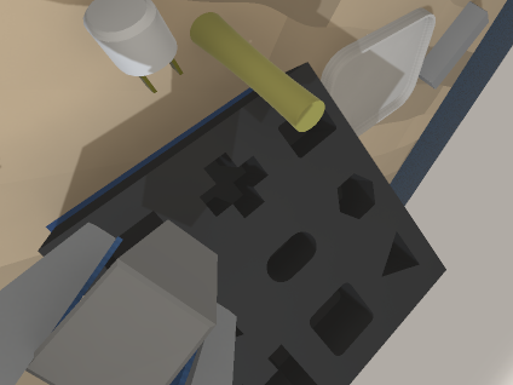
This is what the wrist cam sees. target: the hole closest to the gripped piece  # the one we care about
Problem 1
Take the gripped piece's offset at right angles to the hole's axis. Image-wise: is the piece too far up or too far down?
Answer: Too far up
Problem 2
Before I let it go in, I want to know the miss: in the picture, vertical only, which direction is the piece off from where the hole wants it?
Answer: Up
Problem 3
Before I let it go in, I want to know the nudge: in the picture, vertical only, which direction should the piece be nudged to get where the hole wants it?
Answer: Down
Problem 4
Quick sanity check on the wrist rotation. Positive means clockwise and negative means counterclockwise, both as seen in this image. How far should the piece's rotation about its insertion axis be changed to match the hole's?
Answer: 13°
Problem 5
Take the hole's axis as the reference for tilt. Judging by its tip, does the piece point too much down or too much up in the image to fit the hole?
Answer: down
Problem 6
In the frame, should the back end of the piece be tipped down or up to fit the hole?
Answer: down
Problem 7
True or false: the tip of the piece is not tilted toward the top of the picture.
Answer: True
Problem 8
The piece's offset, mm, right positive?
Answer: 6.6 mm
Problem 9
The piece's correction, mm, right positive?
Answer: -6.6 mm
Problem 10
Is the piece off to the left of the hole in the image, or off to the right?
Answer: It's off to the right.
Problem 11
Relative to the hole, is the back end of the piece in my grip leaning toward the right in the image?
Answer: No
